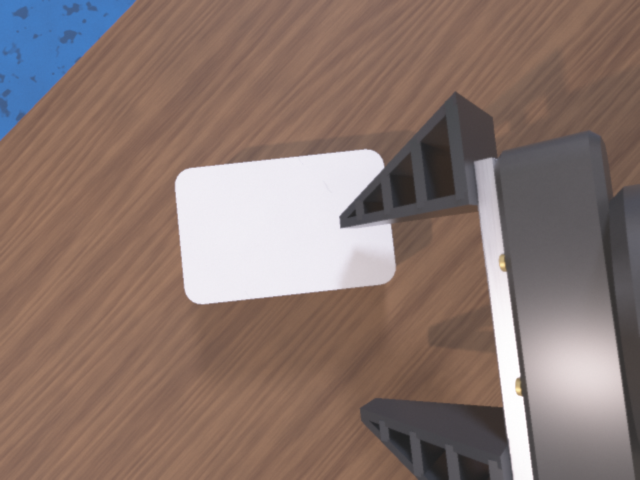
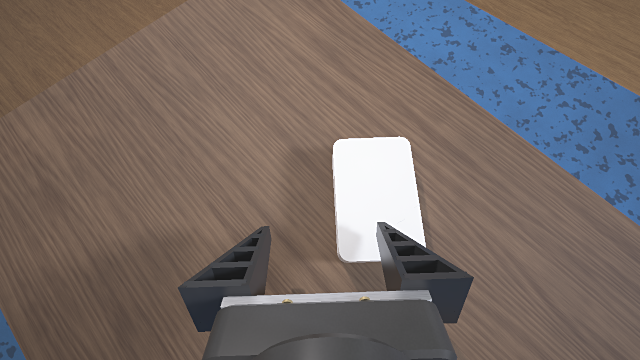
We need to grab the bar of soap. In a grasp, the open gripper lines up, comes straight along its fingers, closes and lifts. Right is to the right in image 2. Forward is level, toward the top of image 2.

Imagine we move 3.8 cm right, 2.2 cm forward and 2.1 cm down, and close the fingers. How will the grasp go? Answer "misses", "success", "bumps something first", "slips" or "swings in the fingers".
success

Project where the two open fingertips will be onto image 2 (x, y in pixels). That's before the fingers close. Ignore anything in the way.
[328, 206] and [421, 203]

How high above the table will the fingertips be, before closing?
1.7 cm
